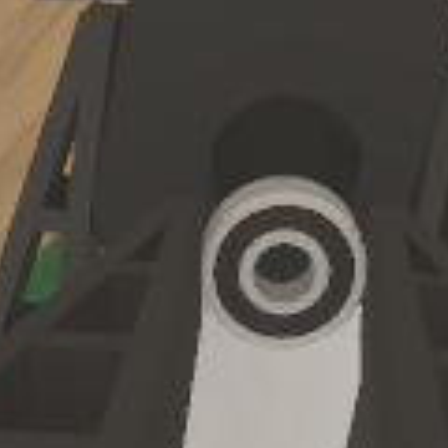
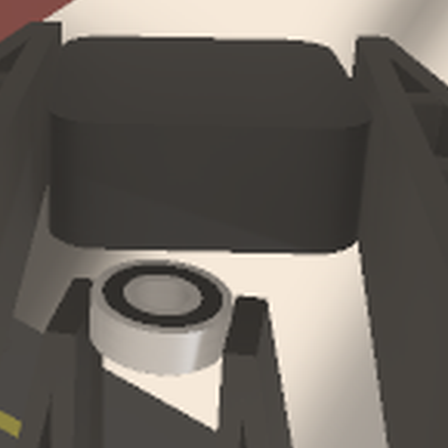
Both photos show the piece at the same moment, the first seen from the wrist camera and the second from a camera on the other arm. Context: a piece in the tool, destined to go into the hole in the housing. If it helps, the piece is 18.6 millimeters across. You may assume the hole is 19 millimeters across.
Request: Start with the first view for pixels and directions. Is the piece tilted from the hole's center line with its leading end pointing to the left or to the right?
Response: left
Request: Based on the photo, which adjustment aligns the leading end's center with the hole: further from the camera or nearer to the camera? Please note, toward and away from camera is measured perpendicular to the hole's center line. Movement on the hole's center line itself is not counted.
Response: nearer
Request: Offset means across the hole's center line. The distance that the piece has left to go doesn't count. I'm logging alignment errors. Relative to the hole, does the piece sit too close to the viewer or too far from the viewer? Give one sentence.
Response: It sits too far from the viewer.
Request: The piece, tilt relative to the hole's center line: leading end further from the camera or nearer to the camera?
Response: further
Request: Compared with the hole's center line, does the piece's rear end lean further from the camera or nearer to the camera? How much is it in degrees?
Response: nearer, 3.5°
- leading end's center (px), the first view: (281, 254)
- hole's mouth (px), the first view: (285, 173)
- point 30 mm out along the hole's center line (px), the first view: (280, 269)
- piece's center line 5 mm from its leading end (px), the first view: (283, 269)
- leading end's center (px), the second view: (162, 294)
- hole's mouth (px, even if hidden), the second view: (173, 201)
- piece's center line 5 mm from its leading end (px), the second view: (159, 326)
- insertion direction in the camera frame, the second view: [0.01, -0.92, -0.38]
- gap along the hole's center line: 11 mm
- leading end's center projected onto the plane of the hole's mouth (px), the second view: (165, 219)
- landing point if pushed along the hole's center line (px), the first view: (283, 222)
